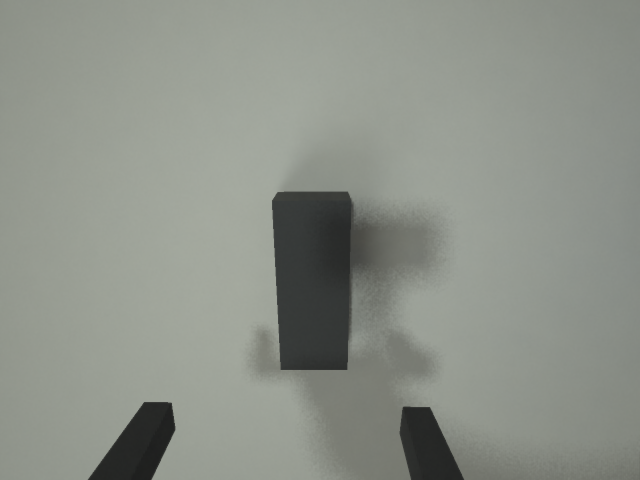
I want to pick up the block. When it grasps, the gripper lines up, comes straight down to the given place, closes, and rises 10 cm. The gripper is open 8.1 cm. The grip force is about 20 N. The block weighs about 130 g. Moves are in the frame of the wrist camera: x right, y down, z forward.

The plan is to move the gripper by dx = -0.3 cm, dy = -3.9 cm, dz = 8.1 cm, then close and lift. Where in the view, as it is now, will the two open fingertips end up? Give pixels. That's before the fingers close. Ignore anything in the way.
(226, 280) and (363, 282)

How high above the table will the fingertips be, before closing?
3.3 cm

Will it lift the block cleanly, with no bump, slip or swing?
No
